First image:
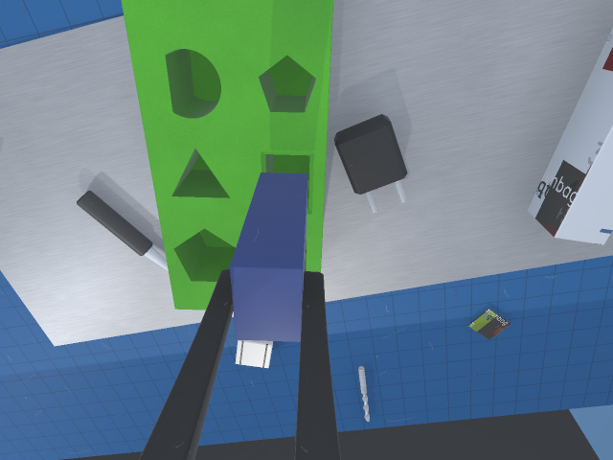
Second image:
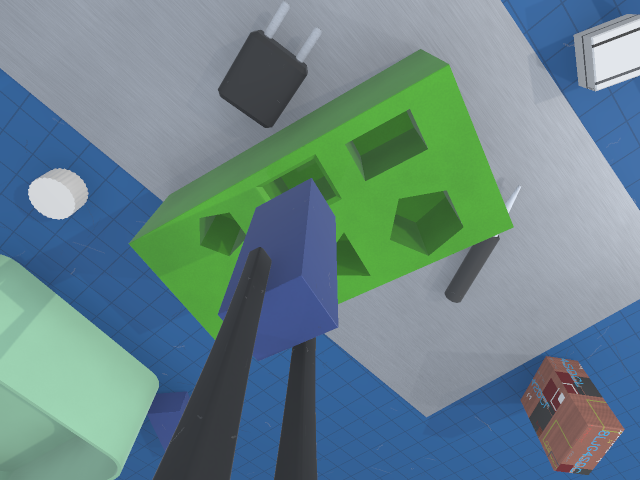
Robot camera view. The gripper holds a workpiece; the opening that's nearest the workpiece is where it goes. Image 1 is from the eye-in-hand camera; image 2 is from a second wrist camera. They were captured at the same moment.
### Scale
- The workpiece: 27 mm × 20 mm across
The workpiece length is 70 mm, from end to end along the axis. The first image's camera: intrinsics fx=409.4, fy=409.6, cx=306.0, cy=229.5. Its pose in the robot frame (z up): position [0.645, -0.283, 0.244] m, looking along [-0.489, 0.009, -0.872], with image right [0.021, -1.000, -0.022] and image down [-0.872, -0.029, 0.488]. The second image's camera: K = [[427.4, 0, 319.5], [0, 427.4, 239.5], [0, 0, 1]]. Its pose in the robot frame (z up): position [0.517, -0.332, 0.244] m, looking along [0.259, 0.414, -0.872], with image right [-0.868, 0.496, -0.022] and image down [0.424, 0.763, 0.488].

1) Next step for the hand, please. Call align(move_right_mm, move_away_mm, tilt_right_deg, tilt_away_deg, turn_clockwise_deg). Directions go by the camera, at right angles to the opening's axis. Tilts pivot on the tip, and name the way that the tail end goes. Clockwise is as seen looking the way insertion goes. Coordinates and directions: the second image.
align(0.0, -0.1, 0, 0, 0)
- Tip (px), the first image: (284, 201)
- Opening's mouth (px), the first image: (287, 184)
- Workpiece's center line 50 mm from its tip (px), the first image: (273, 266)
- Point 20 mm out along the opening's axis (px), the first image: (284, 201)
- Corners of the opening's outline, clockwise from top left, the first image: (265, 155), (309, 156), (308, 210), (266, 209)
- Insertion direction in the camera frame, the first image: [0.02, -0.49, 0.87]
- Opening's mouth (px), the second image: (299, 192)
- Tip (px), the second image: (295, 212)
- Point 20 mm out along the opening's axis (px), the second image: (296, 211)
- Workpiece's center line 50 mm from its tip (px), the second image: (285, 279)
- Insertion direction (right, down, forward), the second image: [0.02, -0.49, 0.87]
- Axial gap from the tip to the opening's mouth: 20.3 mm
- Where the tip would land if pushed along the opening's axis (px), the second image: (299, 193)
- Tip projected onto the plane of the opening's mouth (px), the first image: (287, 183)
